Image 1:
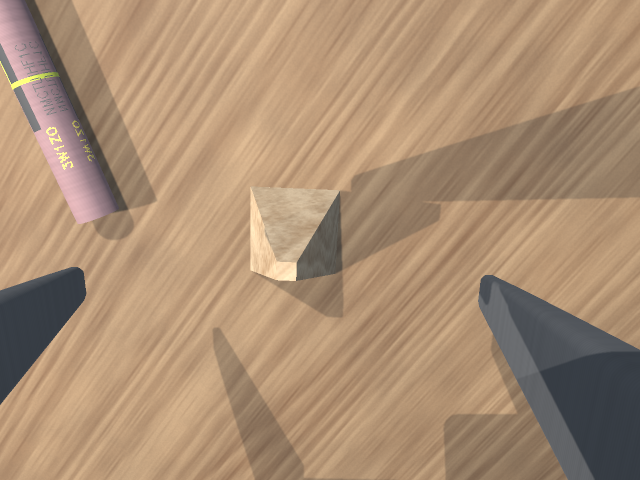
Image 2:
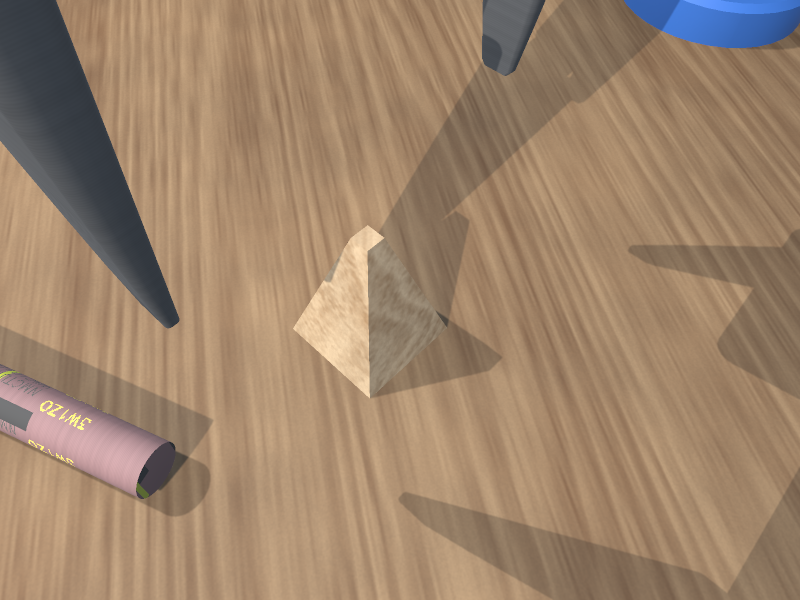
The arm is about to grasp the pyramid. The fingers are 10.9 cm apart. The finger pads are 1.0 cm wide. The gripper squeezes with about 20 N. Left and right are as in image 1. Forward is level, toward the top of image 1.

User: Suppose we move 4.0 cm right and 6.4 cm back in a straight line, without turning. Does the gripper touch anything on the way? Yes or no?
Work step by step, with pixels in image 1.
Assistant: Path of the gripper's tip: (282, 286) to (412, 475)
Height above the table: 6.7 cm to 6.7 cm
Nothing is in the way.
Answer: No
